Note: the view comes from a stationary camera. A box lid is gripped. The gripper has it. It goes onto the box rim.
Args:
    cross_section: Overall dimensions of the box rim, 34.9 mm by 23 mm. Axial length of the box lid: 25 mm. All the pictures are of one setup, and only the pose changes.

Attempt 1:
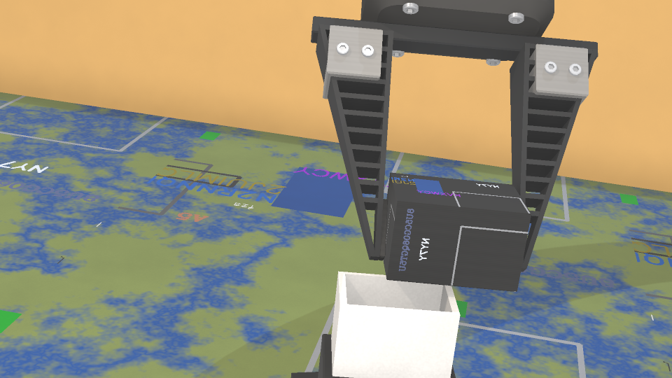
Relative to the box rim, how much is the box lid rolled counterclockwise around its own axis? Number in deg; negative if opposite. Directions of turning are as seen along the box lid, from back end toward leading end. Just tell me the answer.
0
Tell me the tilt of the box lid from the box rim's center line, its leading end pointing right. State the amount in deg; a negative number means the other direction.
-1
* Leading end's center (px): (445, 268)
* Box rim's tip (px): (397, 292)
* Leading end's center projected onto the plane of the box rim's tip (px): (444, 278)

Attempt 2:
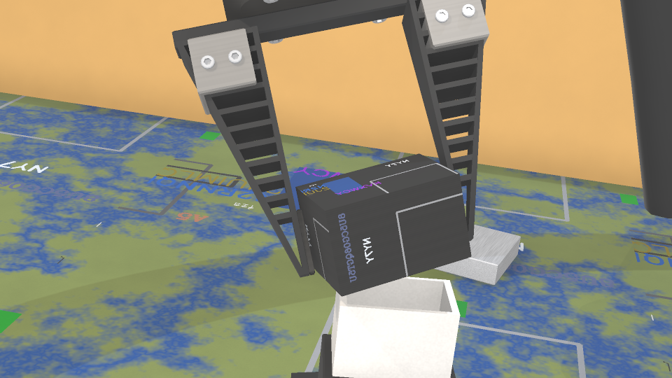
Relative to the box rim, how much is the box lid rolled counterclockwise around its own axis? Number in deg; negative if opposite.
+18
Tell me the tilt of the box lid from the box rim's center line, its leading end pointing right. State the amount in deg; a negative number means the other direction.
+16
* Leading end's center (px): (389, 262)
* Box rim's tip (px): (397, 292)
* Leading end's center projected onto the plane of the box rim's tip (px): (384, 301)

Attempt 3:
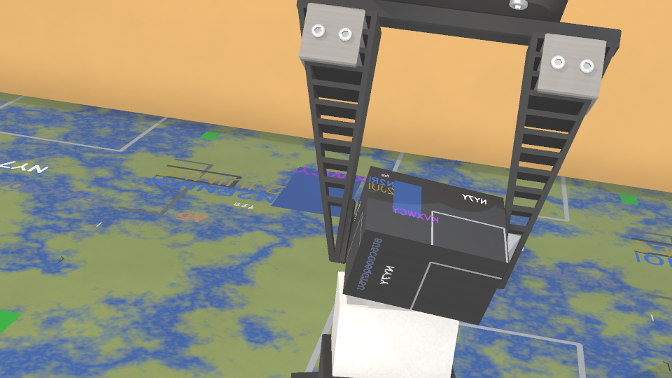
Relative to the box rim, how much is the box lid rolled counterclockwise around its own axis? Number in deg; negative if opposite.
-3
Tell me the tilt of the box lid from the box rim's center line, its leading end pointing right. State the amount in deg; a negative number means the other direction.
-11
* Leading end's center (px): (411, 276)
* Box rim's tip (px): (397, 292)
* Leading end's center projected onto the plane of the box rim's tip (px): (407, 304)

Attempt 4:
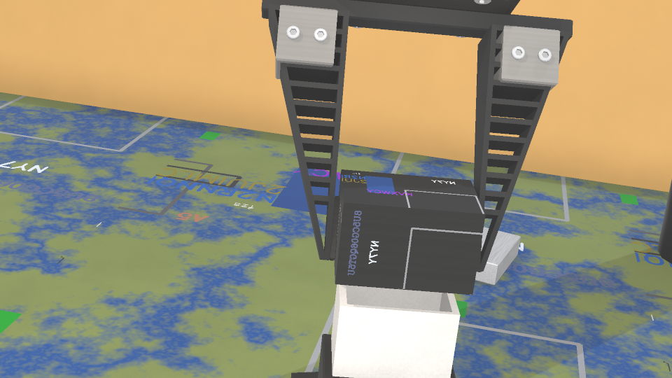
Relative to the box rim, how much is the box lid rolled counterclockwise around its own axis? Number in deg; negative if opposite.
0
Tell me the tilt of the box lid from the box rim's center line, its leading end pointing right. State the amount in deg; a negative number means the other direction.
0
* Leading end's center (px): (400, 269)
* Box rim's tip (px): (397, 292)
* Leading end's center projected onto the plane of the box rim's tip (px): (397, 292)

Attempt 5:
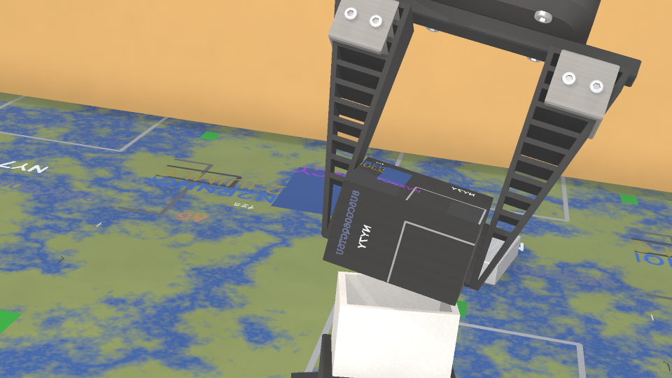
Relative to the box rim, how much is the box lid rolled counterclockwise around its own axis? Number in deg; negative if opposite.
-18
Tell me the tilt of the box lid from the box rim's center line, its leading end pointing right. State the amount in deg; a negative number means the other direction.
-8
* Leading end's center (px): (398, 266)
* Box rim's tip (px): (397, 292)
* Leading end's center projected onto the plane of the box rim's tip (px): (394, 296)

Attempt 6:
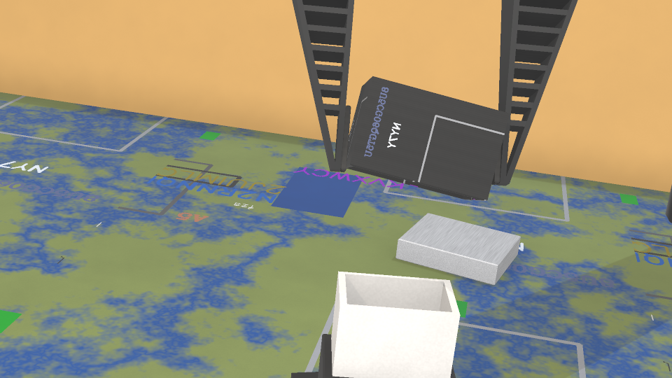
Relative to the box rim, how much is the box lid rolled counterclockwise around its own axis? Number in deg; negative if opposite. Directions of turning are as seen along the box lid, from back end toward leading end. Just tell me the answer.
0
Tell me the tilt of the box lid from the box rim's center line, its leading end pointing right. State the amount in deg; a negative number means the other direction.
-7
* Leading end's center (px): (410, 183)
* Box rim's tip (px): (397, 292)
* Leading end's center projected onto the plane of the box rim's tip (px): (396, 291)

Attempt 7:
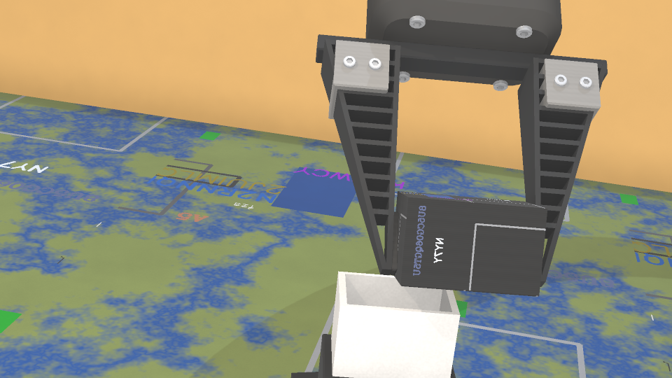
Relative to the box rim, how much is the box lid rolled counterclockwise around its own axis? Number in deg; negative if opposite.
0
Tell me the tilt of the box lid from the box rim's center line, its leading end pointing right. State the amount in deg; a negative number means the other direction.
+3
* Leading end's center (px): (461, 283)
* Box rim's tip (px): (397, 292)
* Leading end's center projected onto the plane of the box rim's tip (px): (458, 302)

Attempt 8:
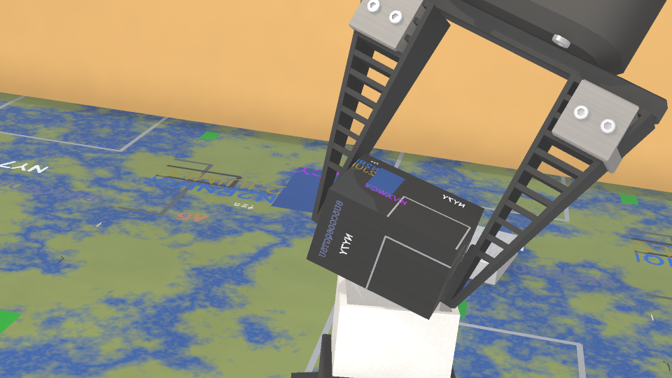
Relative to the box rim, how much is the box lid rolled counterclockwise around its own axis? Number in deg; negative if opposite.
-23
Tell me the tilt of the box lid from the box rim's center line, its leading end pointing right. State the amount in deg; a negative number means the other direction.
-11
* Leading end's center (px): (383, 267)
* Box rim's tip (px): (397, 292)
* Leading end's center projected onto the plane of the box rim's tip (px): (380, 290)
